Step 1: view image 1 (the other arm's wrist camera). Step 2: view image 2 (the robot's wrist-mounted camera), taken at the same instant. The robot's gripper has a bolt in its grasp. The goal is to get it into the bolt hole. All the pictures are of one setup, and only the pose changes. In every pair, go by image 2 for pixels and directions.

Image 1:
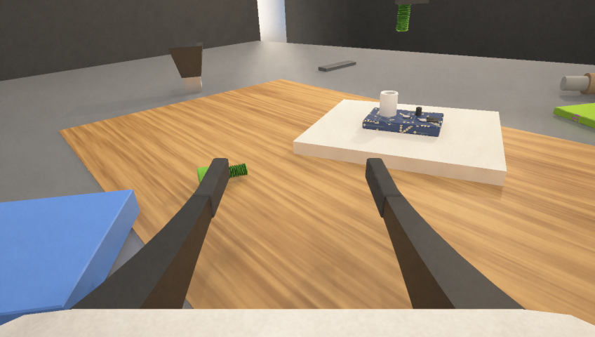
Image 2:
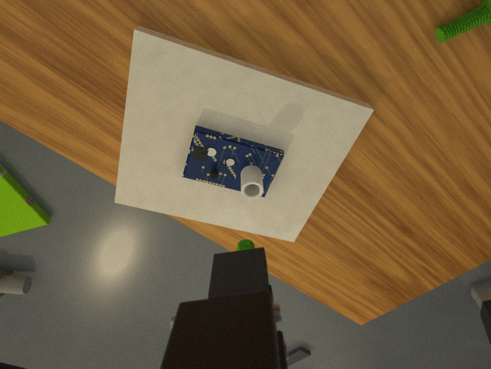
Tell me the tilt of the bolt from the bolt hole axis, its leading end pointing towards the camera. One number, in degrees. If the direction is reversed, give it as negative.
-7
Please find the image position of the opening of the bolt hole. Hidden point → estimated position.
[252, 191]
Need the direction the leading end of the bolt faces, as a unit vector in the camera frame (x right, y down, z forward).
[-0.01, -0.49, 0.87]

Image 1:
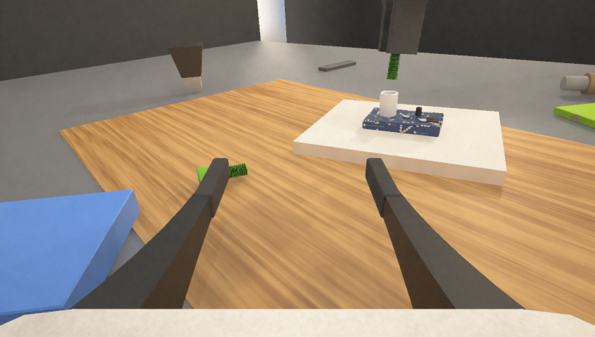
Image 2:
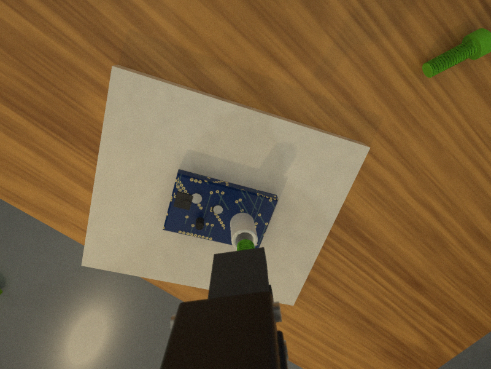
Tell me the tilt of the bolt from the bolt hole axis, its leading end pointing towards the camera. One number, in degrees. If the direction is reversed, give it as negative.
5
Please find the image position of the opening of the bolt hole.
[244, 240]
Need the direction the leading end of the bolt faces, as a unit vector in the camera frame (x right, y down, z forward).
[-0.01, -0.49, 0.87]

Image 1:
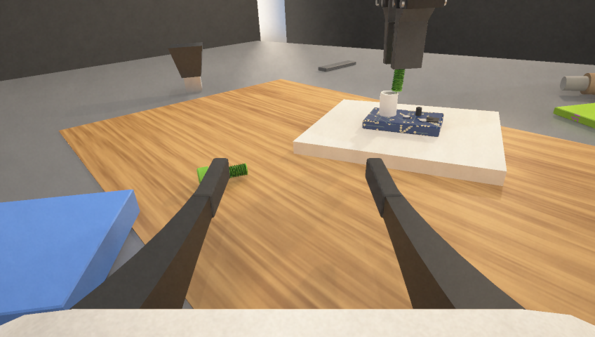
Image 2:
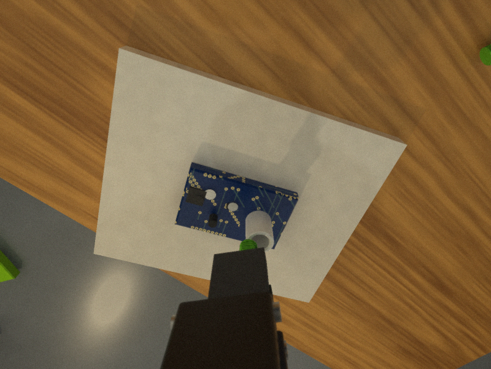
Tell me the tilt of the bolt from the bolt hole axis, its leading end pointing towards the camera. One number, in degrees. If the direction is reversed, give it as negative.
0
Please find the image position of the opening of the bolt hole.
[259, 243]
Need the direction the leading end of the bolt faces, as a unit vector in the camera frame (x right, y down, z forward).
[0.06, -0.50, 0.86]
